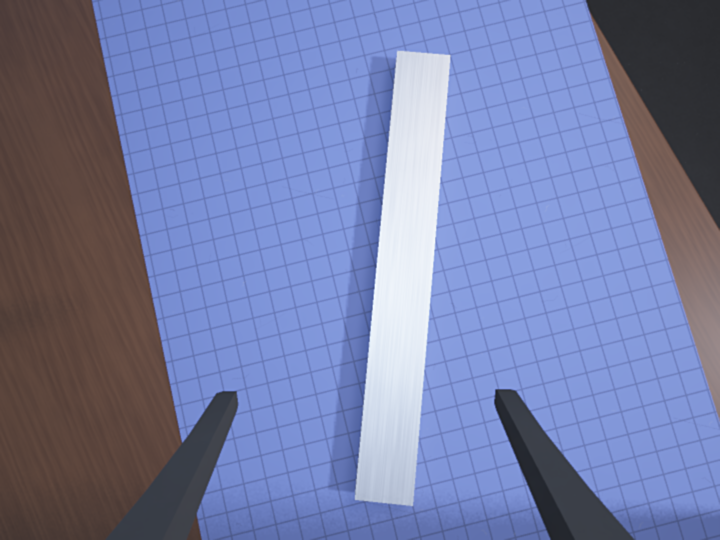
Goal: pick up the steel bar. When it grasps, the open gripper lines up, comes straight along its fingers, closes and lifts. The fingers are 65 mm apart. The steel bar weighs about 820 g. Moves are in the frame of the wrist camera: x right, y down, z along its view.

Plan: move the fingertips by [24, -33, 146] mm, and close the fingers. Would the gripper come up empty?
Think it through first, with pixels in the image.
Open fingertips: [347, 269] and [458, 267]
Their height above the table: 9 mm
Way in: clear.
The fingers overlap it by 6 mm from their tips.
Width at the pads: 32 mm
Once gripped, the pads press on it about 5° from head-on.
Weight: about 820 g
Center of mass: [403, 268]
The pads can hold that.
Answer: No

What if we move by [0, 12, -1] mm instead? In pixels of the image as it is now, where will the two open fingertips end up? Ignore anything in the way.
[236, 448] and [496, 447]

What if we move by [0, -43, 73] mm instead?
[285, 244] and [441, 242]

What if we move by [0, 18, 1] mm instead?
[238, 465] and [493, 464]

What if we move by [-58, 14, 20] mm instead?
[61, 424] and [278, 422]

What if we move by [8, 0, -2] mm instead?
[269, 399] and [530, 397]

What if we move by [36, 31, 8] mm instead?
[378, 503] and [618, 501]

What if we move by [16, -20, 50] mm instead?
[320, 304] and [497, 302]
